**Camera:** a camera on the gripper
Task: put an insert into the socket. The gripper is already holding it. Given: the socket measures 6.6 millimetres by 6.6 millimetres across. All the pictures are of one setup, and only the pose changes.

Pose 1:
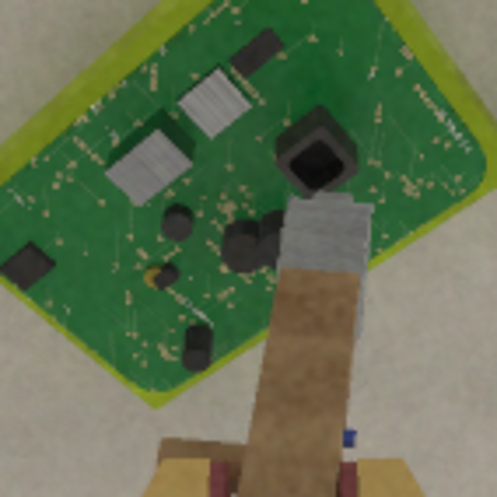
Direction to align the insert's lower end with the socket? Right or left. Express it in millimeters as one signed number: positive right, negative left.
-1.9

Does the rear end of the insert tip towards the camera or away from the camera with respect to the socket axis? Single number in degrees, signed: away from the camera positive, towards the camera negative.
5
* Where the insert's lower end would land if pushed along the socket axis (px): (330, 169)
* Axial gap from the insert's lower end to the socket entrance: 10.8 mm

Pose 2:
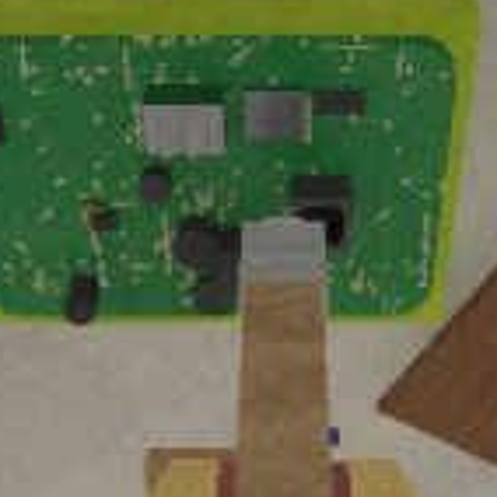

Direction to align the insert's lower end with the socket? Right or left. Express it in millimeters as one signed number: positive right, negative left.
5.5

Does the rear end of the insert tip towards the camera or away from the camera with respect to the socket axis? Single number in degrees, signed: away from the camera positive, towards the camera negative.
0
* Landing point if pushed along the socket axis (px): (283, 208)
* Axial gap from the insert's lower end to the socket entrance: 6.7 mm

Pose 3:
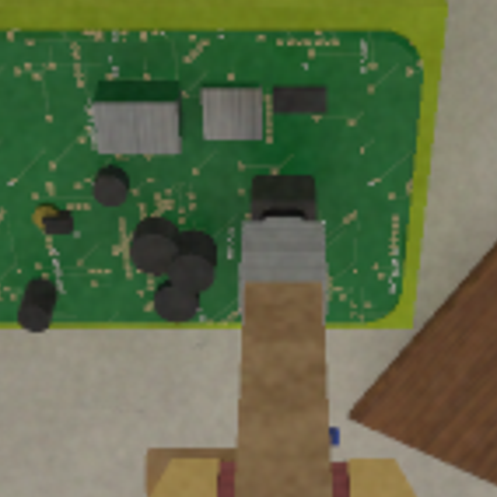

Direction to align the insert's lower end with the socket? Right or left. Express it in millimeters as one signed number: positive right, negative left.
0.0

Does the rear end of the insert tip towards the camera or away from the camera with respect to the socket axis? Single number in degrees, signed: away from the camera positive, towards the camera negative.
0
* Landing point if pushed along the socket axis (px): (283, 229)
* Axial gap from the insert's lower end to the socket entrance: 1.1 mm

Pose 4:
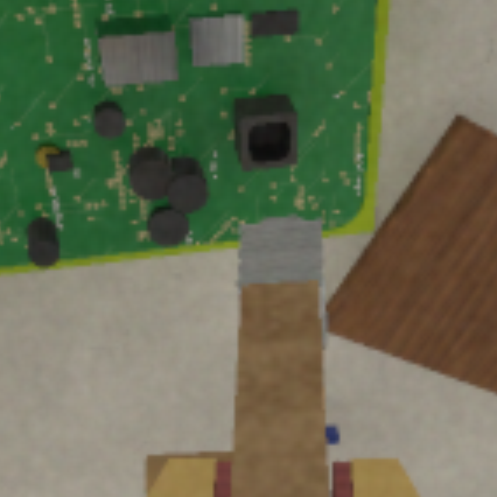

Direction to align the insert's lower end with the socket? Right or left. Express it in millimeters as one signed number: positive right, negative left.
3.1

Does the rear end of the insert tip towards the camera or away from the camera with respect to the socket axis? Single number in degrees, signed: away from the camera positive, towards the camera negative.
-4
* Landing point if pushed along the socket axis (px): (249, 146)
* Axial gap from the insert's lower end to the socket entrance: 25.9 mm

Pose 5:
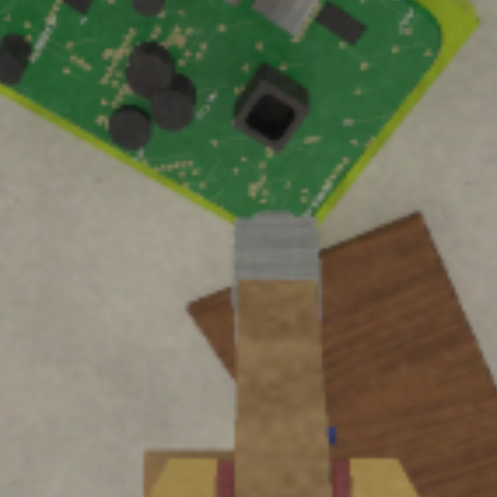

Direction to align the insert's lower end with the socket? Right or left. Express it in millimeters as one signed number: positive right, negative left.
-0.6

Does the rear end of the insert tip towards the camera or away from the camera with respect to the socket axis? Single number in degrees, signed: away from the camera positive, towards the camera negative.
1
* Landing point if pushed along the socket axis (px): (274, 133)
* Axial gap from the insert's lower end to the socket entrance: 27.7 mm

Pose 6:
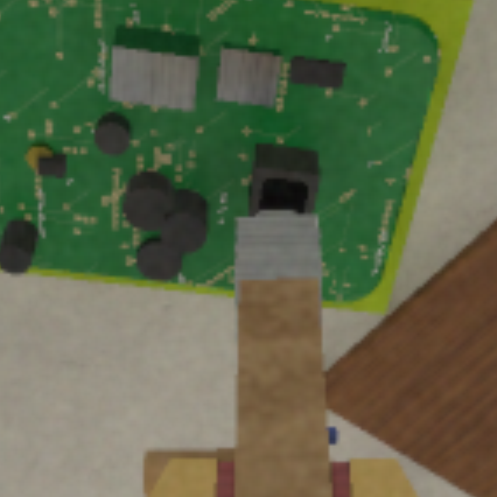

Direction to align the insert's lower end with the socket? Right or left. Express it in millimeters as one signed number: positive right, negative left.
1.0

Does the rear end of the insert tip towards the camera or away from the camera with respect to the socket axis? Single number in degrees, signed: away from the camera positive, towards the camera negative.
0
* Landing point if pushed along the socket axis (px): (276, 210)
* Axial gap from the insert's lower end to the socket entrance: 4.1 mm

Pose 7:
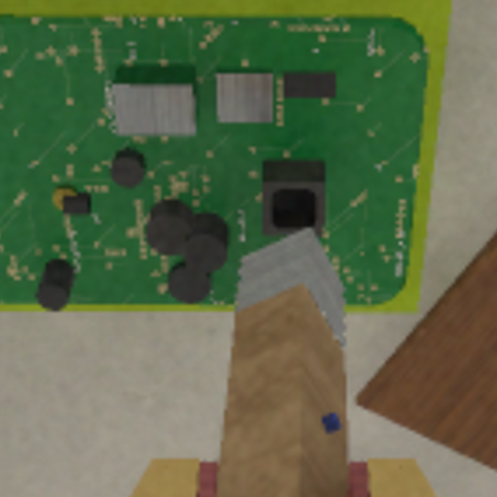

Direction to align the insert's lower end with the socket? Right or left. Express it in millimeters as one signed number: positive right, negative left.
0.0

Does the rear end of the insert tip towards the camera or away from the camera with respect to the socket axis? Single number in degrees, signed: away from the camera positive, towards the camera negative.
-3
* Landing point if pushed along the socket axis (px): (293, 225)
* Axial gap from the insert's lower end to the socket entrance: 7.8 mm

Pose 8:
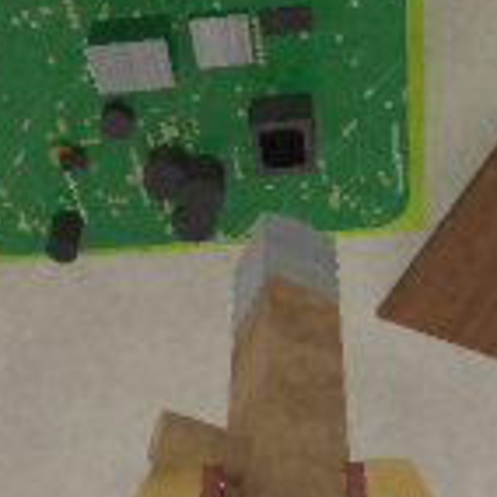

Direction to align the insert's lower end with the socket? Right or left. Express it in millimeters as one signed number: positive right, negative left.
-0.6

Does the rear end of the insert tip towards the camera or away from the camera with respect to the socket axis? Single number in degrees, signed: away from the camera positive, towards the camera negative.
-7
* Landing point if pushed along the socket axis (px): (286, 170)
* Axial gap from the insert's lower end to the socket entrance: 14.4 mm
